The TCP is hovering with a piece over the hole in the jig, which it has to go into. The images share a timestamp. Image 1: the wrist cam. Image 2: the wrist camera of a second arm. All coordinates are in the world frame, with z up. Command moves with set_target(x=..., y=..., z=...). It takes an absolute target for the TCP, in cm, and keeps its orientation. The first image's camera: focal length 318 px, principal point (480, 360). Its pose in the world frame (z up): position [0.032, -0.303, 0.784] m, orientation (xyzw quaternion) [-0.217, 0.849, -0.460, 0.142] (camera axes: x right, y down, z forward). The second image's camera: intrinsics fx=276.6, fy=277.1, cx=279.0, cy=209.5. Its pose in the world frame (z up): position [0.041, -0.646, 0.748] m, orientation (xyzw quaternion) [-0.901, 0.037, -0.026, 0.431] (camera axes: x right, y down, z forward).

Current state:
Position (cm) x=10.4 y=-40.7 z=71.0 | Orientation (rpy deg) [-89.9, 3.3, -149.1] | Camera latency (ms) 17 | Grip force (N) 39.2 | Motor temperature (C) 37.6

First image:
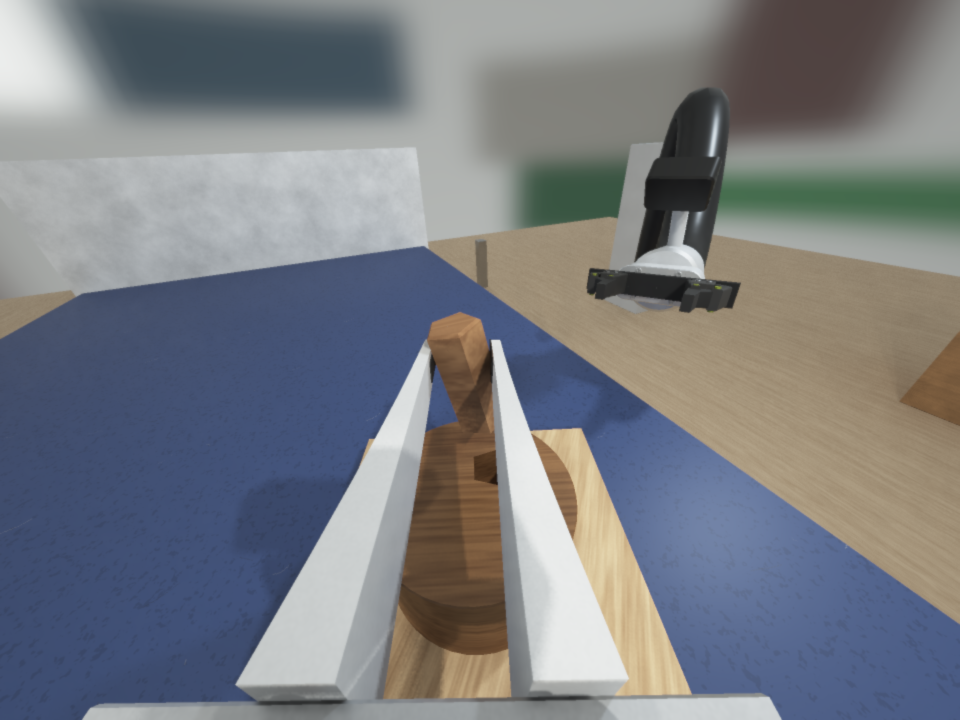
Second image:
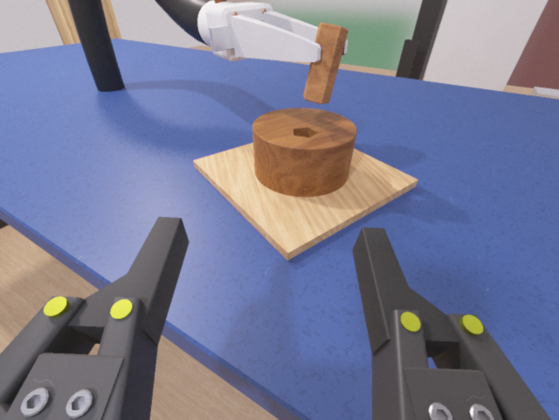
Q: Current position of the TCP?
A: x=10.4 y=-40.7 z=71.0
